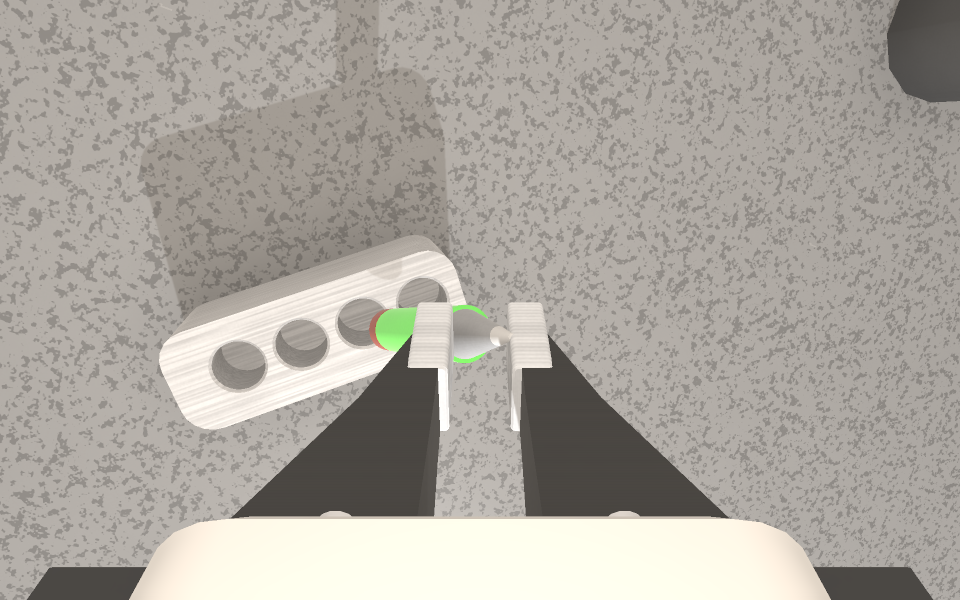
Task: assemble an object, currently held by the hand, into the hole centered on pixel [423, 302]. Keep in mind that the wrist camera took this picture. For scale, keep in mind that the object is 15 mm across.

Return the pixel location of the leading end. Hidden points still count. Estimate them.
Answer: x=388, y=329
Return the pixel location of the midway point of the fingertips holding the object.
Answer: x=479, y=331
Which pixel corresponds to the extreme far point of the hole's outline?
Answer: x=431, y=324
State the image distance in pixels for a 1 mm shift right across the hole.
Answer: 2.6
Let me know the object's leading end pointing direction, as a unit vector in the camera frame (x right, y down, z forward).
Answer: [-0.40, 0.03, 0.91]
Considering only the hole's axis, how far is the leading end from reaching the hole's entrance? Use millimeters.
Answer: 12.3 mm
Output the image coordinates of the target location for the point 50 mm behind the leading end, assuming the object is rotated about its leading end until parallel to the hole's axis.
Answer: x=401, y=379
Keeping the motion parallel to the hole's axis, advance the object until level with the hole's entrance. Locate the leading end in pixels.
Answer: x=386, y=320
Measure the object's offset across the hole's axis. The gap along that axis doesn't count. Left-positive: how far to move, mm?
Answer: -15.3 mm
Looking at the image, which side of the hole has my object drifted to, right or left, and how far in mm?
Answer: Left, 15.3 mm
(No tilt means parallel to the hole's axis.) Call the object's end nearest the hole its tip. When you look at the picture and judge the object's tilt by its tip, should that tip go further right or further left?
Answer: The tip should go further right.
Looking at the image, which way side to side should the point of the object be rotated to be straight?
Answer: Right
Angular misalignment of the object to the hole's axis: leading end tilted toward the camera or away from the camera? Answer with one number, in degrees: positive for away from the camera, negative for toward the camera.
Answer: 10
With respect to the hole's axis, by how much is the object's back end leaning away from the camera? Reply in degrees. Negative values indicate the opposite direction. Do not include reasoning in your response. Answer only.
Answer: -10
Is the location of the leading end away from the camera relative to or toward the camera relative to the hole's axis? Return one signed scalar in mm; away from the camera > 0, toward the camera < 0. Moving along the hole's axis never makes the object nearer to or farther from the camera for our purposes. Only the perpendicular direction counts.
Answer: 1.5
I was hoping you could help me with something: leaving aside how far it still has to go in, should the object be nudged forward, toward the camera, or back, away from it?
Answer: forward
